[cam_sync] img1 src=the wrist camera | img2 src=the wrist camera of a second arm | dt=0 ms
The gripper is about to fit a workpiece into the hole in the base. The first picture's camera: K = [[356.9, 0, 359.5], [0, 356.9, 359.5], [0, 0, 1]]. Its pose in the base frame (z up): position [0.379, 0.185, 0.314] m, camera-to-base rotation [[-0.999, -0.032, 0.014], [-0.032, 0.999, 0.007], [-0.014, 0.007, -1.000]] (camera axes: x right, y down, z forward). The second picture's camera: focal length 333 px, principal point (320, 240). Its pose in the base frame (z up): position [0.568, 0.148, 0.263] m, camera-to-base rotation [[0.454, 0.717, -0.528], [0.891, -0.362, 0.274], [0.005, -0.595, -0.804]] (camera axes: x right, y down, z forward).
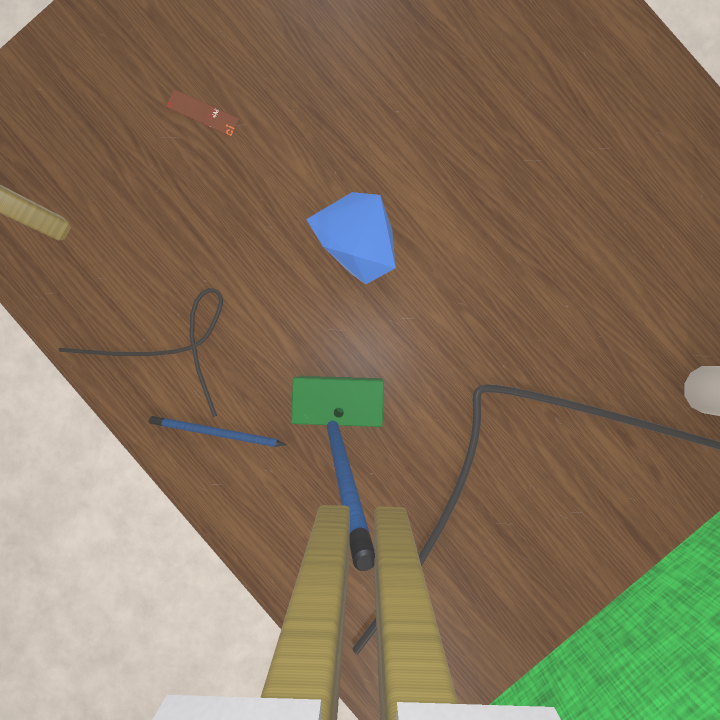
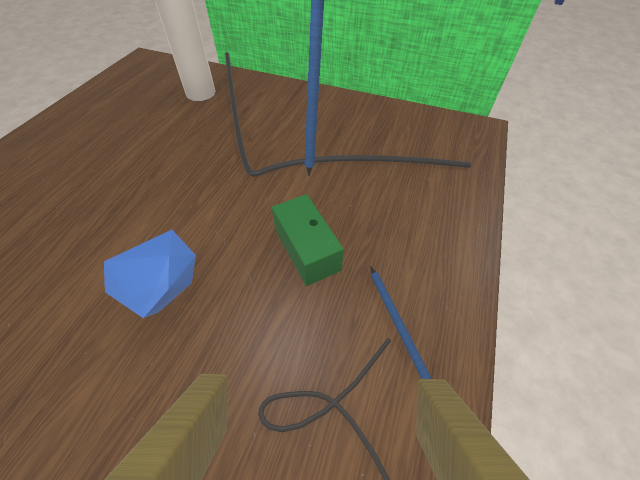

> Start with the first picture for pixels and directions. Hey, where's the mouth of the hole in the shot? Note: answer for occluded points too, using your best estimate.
(338, 412)
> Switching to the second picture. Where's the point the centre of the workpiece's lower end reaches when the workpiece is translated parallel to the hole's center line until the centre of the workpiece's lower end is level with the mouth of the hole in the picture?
(310, 224)
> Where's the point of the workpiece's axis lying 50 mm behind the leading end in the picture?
(312, 108)
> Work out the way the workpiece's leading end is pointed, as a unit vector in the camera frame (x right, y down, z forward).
[-0.07, 0.76, 0.64]
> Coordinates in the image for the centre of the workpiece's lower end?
(308, 176)
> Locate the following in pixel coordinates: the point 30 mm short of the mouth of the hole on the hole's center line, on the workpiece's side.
(313, 198)
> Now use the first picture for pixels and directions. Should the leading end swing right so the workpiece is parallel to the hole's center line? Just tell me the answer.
Yes
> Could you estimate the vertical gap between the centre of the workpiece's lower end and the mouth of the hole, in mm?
56 mm
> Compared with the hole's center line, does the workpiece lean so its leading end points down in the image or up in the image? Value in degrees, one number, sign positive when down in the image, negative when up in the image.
-10
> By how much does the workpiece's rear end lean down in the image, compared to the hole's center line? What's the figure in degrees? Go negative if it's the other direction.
+10
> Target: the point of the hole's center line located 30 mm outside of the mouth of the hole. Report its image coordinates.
(335, 419)
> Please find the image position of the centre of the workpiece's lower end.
(331, 421)
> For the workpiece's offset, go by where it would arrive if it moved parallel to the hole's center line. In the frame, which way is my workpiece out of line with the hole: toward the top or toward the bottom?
top
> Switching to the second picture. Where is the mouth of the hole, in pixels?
(313, 222)
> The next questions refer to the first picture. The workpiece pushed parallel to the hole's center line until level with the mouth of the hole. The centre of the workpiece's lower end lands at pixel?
(338, 408)
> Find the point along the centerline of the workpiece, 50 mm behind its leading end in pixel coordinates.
(339, 455)
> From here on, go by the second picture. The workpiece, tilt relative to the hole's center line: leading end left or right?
Left
